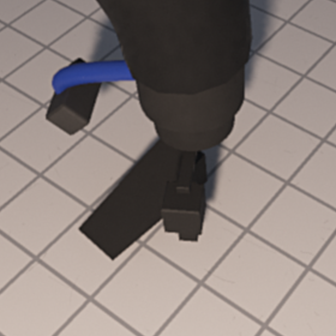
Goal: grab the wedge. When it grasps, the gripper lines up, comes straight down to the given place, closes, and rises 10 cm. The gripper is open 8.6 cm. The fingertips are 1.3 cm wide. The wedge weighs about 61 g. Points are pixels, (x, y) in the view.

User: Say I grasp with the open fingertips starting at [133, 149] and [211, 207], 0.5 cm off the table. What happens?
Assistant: It's held firmly, and lifts cleanly.
